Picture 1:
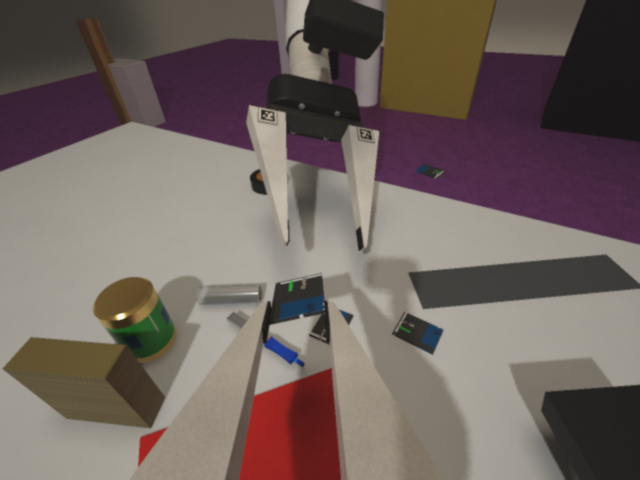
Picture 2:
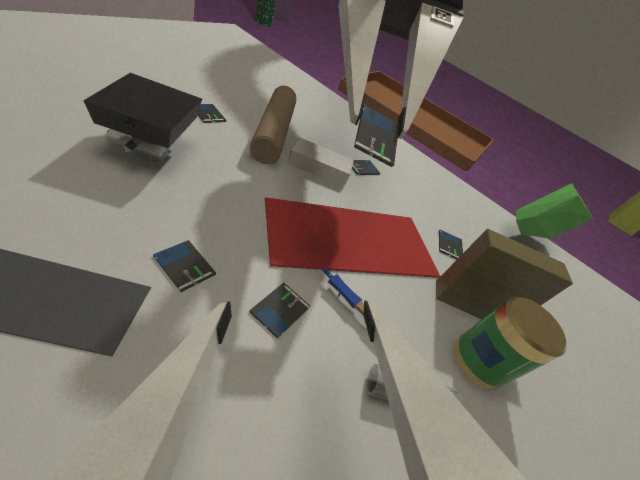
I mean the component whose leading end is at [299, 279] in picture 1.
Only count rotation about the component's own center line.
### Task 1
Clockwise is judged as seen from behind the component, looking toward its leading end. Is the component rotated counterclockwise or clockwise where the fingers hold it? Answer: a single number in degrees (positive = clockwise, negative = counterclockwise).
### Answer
-13.6
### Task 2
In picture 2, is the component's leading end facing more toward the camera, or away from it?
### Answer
toward
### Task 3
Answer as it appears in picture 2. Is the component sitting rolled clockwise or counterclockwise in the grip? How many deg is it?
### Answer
13.6 deg clockwise
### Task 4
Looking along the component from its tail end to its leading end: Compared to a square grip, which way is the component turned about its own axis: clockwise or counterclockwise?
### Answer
counterclockwise
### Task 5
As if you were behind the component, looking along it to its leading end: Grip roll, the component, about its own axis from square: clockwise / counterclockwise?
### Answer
counterclockwise
